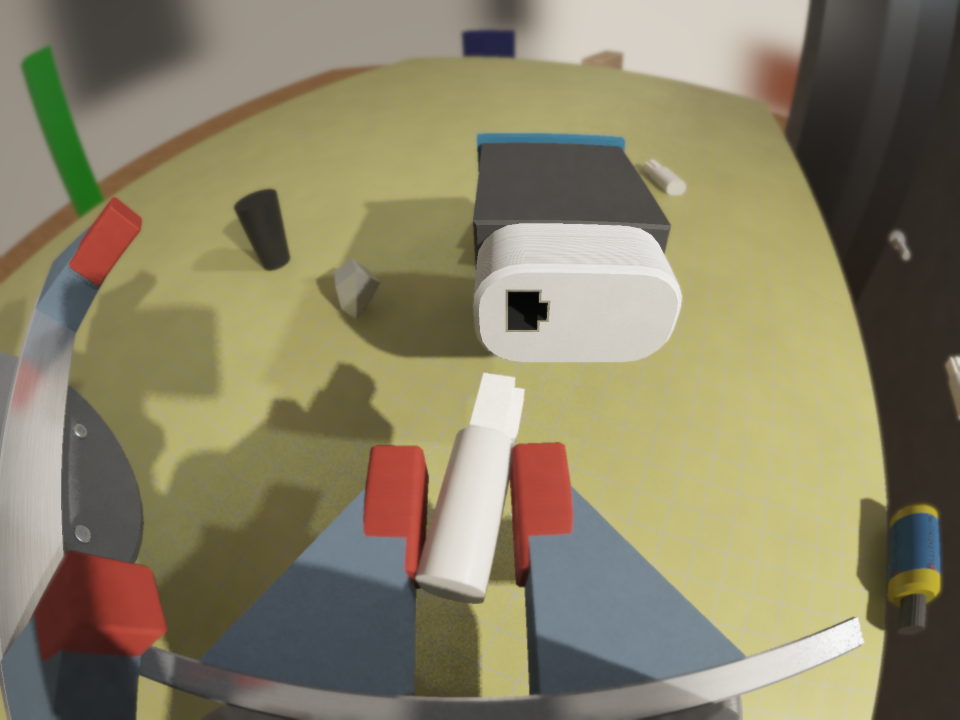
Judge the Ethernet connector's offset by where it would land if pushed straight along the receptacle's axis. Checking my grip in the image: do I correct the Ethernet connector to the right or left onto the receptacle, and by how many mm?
Right, 5.8 mm
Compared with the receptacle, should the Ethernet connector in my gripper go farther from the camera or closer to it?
It should go closer to the camera.
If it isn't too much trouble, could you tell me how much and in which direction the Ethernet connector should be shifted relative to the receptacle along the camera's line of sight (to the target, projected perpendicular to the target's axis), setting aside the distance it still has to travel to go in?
5.1 mm toward the camera
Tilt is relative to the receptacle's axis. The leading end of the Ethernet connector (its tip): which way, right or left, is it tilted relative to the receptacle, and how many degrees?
Right, 9°
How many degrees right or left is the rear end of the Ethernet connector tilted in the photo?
9° left.
